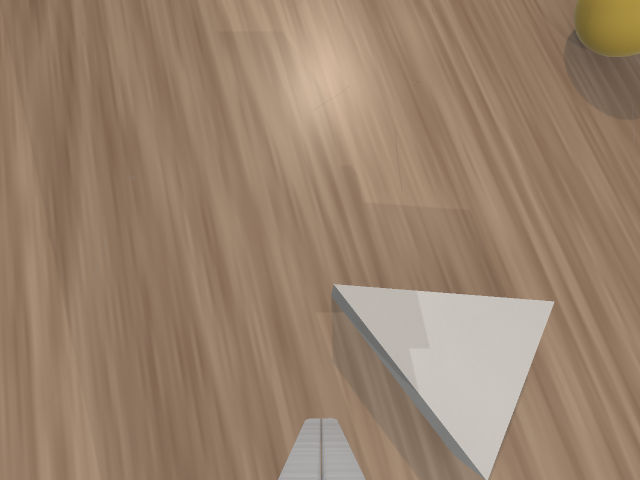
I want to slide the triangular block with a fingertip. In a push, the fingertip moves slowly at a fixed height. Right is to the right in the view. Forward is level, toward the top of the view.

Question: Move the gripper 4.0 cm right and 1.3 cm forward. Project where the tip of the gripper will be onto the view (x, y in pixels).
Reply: [453, 376]

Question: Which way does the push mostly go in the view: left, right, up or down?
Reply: right

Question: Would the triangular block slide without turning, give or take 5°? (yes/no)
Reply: no

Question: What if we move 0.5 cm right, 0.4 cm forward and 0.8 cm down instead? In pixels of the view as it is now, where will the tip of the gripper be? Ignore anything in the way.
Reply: [336, 406]

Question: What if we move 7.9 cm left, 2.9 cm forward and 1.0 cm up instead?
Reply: [43, 321]

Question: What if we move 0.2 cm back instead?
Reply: [321, 433]

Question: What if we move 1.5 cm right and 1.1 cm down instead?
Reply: [368, 418]
